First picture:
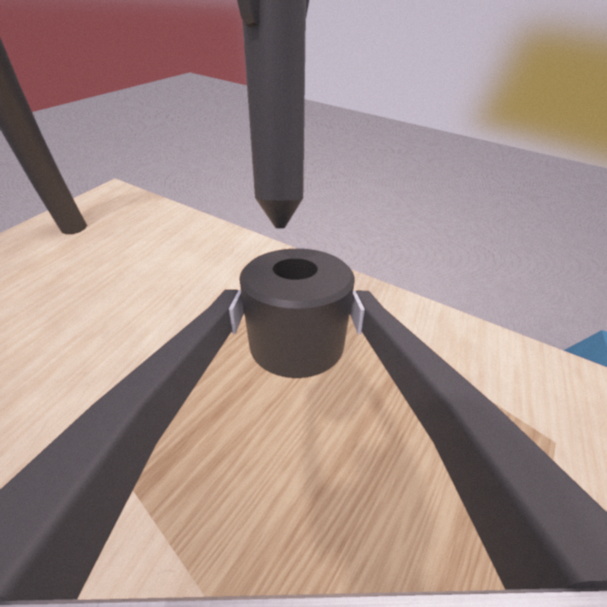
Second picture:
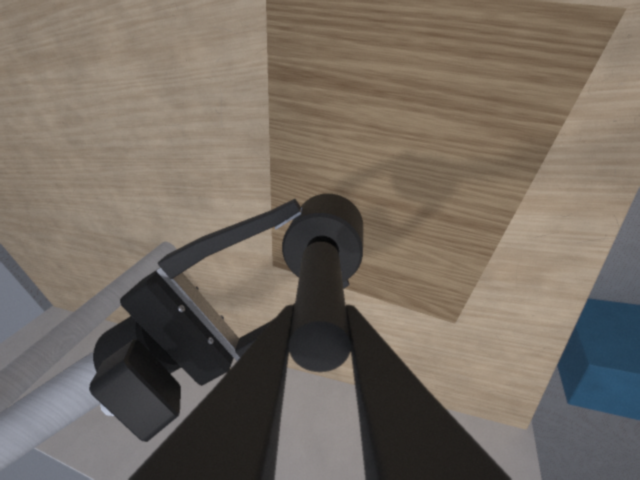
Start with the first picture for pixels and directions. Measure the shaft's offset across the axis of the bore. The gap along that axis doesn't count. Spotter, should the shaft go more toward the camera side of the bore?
Yes
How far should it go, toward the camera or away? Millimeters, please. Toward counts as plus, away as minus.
+6.0 mm
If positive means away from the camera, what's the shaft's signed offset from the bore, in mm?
+6.0 mm
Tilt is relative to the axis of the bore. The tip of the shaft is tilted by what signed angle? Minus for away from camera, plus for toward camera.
+9°
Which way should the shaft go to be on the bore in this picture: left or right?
right
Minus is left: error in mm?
-7.0 mm
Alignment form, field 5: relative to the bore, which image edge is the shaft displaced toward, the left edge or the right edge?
Left edge
